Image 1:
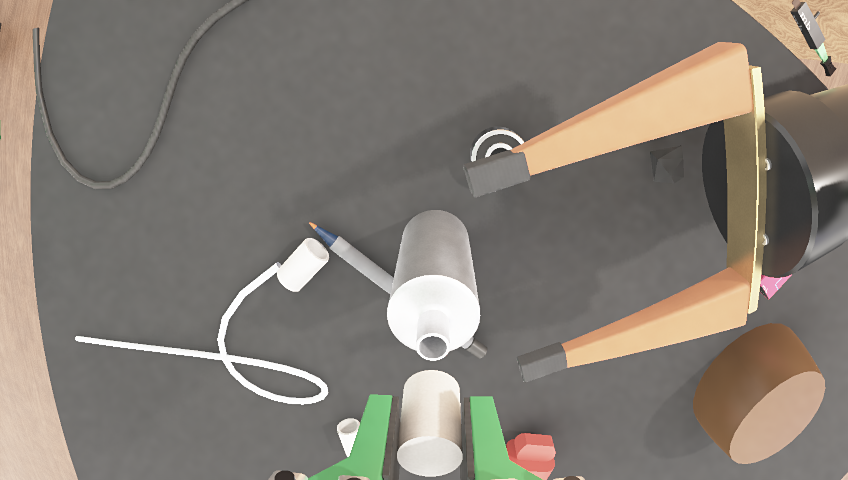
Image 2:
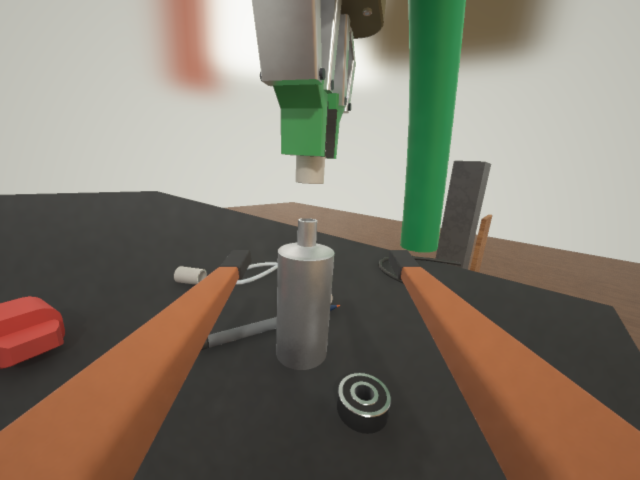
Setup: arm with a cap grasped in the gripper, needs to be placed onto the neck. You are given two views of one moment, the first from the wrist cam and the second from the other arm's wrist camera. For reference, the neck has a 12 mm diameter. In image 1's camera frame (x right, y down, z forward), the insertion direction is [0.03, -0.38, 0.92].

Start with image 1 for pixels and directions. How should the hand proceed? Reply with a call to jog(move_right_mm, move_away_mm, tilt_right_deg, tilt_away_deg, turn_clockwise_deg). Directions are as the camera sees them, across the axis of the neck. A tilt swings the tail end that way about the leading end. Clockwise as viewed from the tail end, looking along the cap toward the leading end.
jog(0.0, 0.0, 0, 0, 0)
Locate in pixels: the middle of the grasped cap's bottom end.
(431, 390)
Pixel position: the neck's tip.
(432, 347)
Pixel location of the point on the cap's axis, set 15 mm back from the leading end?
(430, 425)
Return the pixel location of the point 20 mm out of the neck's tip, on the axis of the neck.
(431, 385)
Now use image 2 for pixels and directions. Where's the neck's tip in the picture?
(307, 220)
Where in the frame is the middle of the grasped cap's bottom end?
(309, 182)
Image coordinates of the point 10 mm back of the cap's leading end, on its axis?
(310, 165)
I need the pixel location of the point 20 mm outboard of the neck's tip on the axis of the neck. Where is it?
(309, 187)
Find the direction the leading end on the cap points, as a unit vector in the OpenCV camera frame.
[-0.06, 0.96, 0.26]
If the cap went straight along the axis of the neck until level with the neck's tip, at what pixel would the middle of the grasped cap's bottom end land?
(307, 220)
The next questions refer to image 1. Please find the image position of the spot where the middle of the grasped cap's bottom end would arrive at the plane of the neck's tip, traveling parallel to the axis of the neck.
(432, 347)
